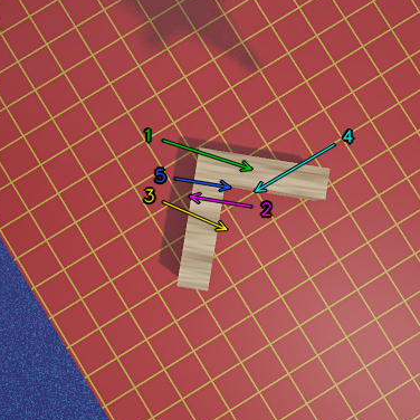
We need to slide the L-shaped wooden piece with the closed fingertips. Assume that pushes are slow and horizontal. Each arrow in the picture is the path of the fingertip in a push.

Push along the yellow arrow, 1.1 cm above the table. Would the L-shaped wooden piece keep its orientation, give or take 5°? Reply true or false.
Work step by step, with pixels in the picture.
The push goes from (163, 201) to (226, 229).
In the picture, it goes mostly right.
The center of mass is at (233, 201).
The push's line passes below the center of mass.
Pushing right, below the center of mass, turns it counterclockwise.
Answer: false
